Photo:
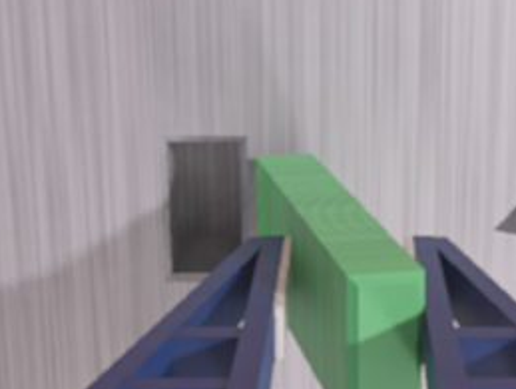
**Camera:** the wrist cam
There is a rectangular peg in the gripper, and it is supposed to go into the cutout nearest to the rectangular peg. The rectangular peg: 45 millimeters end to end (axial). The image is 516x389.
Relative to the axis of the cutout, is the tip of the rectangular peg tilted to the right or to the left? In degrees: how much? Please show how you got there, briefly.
Tip at (283, 212)
30 mm back along its center line: (344, 297)
If it were straight, that would be at (291, 298)
The difference has a component of 53.9 px to the right
At about 11.2 px/mm, that's 53.9 / 11.2 = 4.8 mm
Its back end leans asin(4.8 / 30) = 9° that way, so its tip points to the left
Final answer: 9 deg left
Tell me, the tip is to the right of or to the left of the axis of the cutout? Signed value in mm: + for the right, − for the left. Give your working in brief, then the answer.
Tip at (283, 212), cutout at (205, 210)
Gap along the axis ≈ 2.1 mm
Pushed straight in, it lands at (283, 207)
Its miss has a component of 78.1 px to the right
Scale that way ≈ 8.97 px/mm
Offset = 78.1 / 8.97 = 8.7 mm
Final answer: 8.7
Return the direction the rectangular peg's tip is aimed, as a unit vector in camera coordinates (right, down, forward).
[-0.23, -0.29, 0.93]
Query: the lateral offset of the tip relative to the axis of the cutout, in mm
8.7
